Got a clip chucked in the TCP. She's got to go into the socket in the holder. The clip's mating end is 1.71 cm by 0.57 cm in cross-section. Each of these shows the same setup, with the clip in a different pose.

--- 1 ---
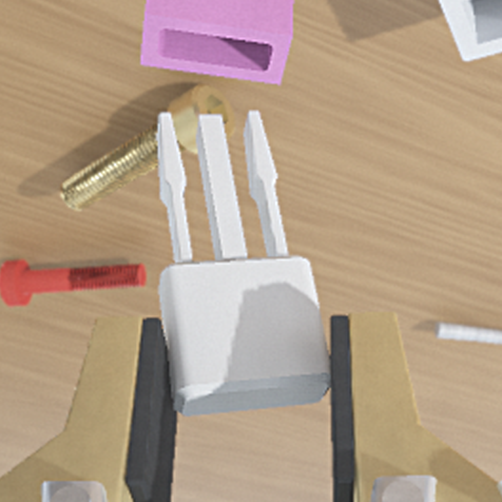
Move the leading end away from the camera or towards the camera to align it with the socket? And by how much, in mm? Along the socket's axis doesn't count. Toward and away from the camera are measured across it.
Towards, 5 mm

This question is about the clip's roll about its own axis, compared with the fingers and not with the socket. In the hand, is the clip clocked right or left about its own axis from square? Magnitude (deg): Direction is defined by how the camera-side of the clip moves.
Right, 12 degrees

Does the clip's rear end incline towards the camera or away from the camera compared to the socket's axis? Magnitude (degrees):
Away, 1 degree

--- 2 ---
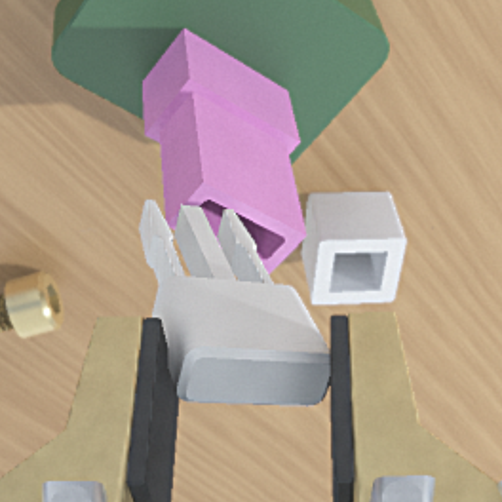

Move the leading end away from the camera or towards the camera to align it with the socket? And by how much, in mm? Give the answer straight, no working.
Away, 6 mm

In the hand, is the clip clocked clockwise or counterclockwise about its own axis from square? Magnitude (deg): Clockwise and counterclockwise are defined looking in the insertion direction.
Clockwise, 17 degrees

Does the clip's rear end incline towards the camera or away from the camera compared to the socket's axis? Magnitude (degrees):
Towards, 11 degrees
